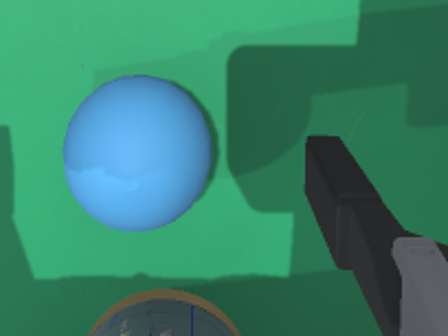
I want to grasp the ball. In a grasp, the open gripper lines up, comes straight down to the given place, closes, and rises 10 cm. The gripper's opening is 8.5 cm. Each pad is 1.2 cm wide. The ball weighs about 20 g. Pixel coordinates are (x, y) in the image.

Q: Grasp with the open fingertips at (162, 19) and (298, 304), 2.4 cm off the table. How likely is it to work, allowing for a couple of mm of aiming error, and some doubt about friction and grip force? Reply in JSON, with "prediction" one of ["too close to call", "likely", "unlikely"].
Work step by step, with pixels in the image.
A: Way in: clear.
The fingers overlap it by 0.9 cm from their tips.
They only catch its edge, so the first finger pushes it aside.
Answer: {"prediction": "unlikely"}
